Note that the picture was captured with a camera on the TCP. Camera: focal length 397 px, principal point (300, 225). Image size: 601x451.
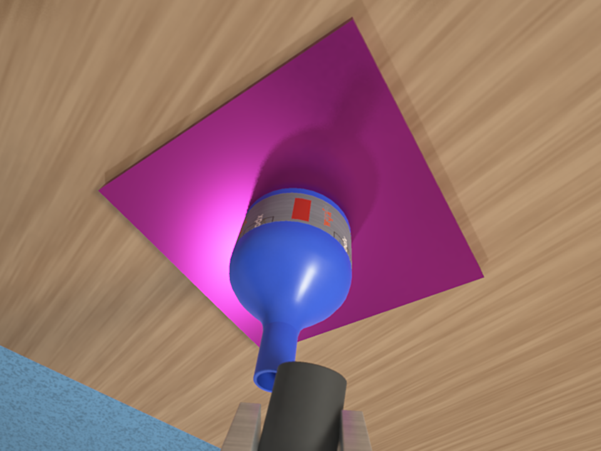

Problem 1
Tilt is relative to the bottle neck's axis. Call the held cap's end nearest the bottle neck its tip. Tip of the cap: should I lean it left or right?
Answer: Left.

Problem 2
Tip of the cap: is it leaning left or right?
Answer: Right.

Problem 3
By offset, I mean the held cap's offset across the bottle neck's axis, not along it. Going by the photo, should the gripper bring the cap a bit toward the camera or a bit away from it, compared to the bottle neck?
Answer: A bit away from the camera, 21.2 mm.

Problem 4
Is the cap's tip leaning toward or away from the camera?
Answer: It's leaning toward the camera.

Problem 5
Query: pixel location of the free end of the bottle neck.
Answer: (272, 381)

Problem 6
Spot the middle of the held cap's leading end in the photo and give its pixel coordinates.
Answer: (312, 374)

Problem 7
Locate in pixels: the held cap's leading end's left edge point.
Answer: (278, 366)

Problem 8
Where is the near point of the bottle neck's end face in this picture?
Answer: (273, 370)

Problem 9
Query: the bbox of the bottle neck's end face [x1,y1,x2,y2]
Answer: [252, 369, 292, 393]

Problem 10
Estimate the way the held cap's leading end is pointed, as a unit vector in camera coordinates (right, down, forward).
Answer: [0.21, -0.78, 0.59]

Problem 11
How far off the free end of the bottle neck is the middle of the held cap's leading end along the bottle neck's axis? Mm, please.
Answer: 9.9 mm

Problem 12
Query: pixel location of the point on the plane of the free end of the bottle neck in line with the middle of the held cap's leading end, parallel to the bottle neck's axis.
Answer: (314, 342)
